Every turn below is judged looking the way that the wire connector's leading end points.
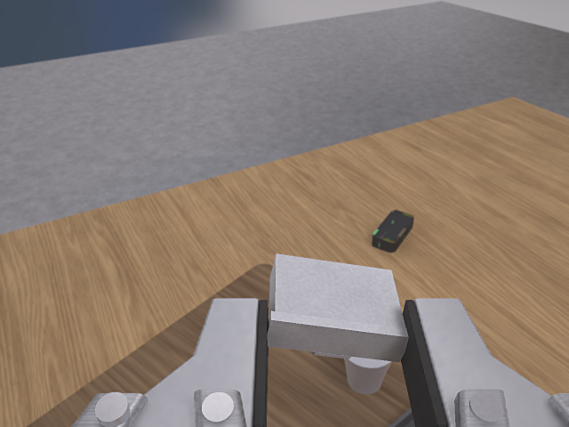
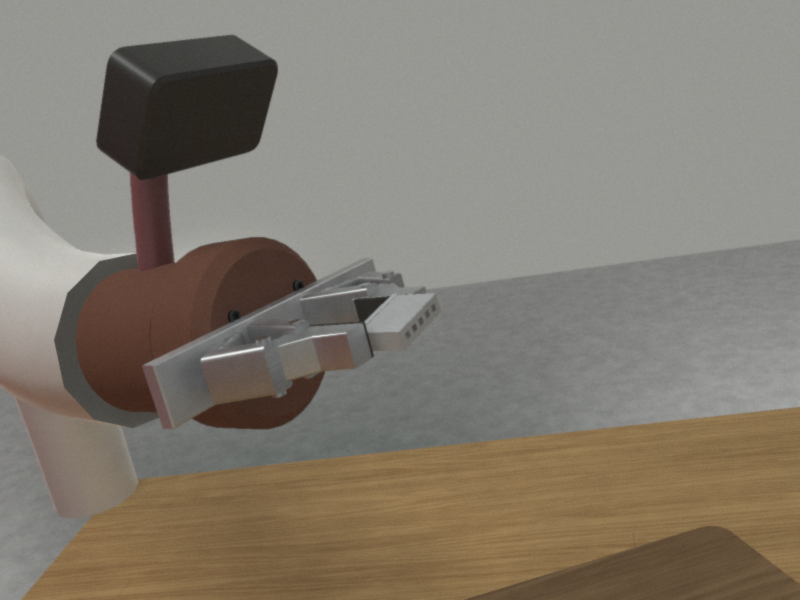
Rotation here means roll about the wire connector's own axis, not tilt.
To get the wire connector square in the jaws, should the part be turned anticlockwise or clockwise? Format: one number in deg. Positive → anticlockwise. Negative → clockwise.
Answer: 11
